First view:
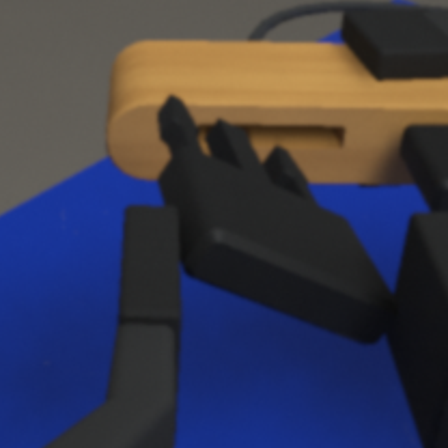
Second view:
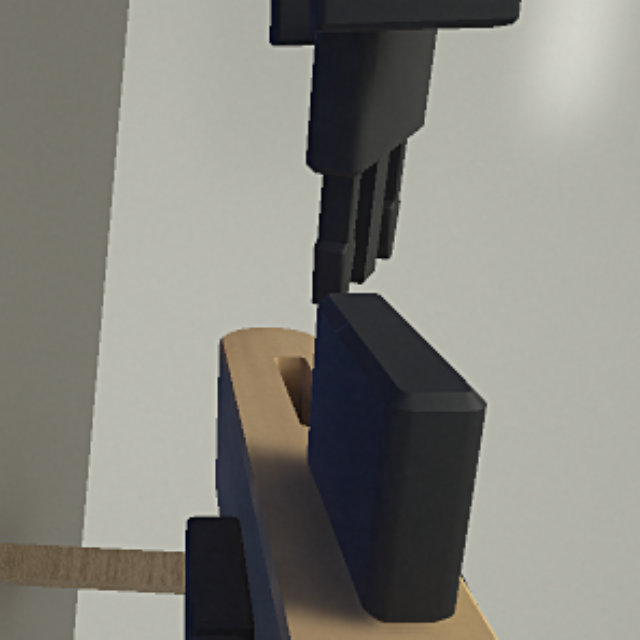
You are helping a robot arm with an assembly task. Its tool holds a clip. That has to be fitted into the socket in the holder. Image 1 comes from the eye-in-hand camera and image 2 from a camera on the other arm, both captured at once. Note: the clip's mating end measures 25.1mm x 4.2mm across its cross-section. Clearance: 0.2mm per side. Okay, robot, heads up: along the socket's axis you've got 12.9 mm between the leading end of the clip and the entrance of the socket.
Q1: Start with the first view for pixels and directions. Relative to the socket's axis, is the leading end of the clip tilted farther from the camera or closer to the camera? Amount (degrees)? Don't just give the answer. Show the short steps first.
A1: If it were straight, the clip would be seen about 31° from end-on
It's seen about 34° from end-on
Its tail end leans 34 - 31 = 3° farther from the camera, so its leading end points closer to the camera
Answer: 3° closer
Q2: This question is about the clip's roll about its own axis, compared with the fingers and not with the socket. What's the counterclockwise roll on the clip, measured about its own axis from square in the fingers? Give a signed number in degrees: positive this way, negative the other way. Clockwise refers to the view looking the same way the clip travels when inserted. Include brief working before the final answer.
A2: Across its leading end, its midline runs from x=216, y=143 to x=231, y=122
Square in the fingers, that would run from x=222, y=144 to x=224, y=121
So it's rolled about 30° clockwise
Answer: -30
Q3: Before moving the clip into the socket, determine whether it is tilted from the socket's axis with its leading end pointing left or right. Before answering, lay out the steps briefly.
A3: Leading end at x=223, y=132
30 mm back along its center line: x=281, y=258
If it were straight, that would be at x=245, y=257
The difference has a component of 35.3 px right
At about 8.22 px/mm, that's 35.3 / 8.22 = 4.3 mm
Its tail end leans asin(4.3 / 30) = 8° that way, so its leading end points left
Answer: left
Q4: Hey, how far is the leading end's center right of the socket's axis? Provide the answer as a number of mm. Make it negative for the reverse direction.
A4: -7.4
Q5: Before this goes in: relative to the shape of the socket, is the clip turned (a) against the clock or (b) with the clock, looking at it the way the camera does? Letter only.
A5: b
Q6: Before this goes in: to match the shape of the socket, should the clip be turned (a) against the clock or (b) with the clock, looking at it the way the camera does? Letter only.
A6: a
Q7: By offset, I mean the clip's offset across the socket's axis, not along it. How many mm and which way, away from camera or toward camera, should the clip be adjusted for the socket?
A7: 10.3 mm away from the camera.
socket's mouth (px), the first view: x=270, y=136
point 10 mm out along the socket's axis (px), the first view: x=279, y=167
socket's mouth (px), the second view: x=303, y=387
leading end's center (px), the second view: x=354, y=277
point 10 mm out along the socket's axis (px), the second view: x=308, y=316
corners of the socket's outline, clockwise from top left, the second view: x=273, y=357, x=305, y=357, x=340, y=426, x=301, y=426
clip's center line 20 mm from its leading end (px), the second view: x=370, y=132
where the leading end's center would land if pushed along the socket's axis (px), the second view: x=346, y=363
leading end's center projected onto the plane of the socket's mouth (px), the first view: x=217, y=94
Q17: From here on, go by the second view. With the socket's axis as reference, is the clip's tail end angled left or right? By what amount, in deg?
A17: 1° right
